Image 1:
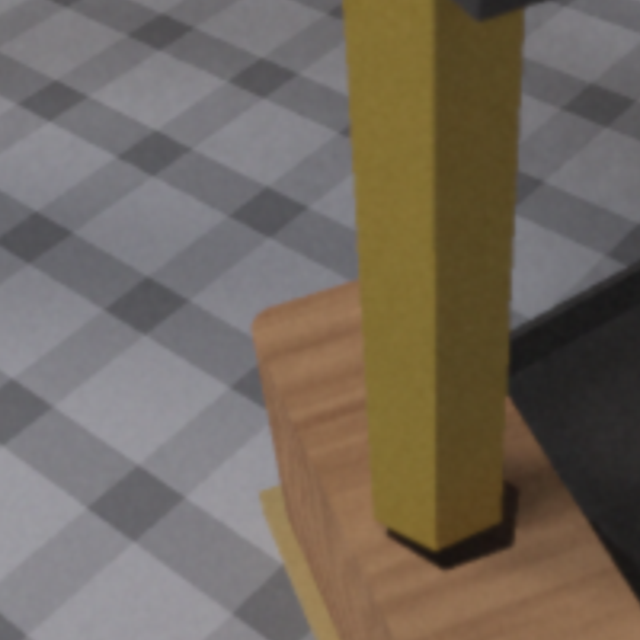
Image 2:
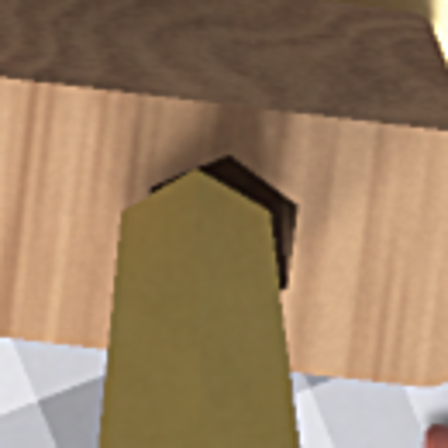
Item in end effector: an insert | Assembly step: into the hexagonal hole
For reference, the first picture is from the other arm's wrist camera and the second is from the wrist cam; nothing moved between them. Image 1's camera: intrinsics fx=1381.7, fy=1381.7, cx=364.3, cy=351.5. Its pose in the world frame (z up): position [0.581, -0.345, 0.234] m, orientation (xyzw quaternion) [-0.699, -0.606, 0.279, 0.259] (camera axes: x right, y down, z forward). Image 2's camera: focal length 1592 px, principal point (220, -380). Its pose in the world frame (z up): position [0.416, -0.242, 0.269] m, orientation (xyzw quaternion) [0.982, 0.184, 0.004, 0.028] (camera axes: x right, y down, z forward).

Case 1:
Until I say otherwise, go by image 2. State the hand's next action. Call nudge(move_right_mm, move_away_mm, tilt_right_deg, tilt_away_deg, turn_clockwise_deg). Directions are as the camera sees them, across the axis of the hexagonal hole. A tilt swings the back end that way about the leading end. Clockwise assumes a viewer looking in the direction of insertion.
nudge(3.1, -1.1, -1, 2, 6)
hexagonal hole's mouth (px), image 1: (453, 512)
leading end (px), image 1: (437, 491)
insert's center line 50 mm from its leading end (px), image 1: (436, 250)
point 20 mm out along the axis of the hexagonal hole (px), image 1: (449, 426)
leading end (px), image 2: (194, 253)
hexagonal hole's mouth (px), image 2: (219, 238)
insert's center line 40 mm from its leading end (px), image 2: (197, 416)
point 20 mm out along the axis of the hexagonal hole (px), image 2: (218, 312)
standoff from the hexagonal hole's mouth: 2.4 mm
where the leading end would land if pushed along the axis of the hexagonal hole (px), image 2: (195, 245)
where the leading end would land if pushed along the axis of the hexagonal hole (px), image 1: (437, 501)
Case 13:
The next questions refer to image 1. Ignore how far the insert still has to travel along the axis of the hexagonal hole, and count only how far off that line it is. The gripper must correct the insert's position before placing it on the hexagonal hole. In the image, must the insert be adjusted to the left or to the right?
To the right
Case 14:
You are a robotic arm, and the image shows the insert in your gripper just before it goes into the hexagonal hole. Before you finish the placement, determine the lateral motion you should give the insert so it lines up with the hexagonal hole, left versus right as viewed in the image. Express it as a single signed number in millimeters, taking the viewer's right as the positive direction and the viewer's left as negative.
+2.4 mm
